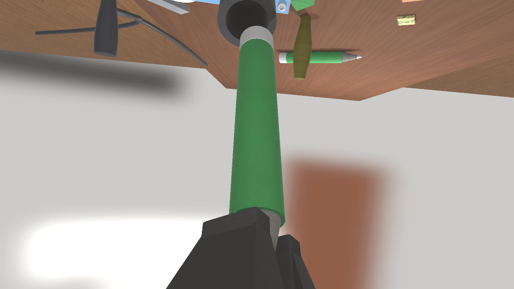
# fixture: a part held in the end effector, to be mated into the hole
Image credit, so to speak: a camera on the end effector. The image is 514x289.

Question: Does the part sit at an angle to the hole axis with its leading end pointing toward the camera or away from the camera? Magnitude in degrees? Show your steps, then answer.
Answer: If it were straight, the part would be seen about 30° from end-on
It's seen about 30° from end-on
Its back end leans 30 - 30 = 0°
Answer: 0°
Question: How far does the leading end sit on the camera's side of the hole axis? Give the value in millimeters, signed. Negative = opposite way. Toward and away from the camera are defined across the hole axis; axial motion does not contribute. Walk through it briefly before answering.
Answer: Leading end at (256, 40), hole at (247, 21)
Gap along the axis ≈ 8.1 mm
Pushed straight in, it lands at (256, 32)
Its miss has a component of 10.9 px away from the camera
Scale that way ≈ 1.67 px/mm
Offset = 10.9 / 1.67 = 6.5 mm
Answer: -6.5
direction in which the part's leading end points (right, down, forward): [0.00, -0.76, 0.65]
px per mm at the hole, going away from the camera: 1.7
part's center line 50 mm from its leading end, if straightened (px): (256, 100)
